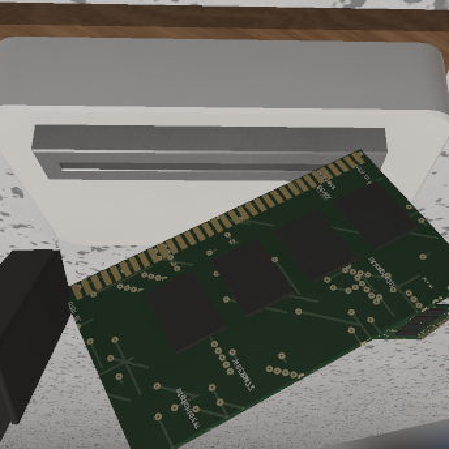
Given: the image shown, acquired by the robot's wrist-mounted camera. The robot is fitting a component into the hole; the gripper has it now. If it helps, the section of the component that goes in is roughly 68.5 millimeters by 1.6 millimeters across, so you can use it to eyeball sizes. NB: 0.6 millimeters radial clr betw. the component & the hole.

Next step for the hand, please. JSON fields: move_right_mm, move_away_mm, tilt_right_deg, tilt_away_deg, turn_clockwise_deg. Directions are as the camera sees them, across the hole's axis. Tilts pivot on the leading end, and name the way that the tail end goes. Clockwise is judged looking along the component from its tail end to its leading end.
{"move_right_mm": -1.8, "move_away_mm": 9.2, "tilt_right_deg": -27, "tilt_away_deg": 14, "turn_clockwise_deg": 3}
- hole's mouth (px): (212, 167)
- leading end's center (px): (220, 216)
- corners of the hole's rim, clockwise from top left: (58, 162), (363, 165), (360, 172), (62, 170)
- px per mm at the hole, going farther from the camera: 2.4
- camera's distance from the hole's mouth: 13.3 cm
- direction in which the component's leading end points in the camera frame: [-0.49, -0.73, 0.47]
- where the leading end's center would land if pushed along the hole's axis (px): (221, 143)
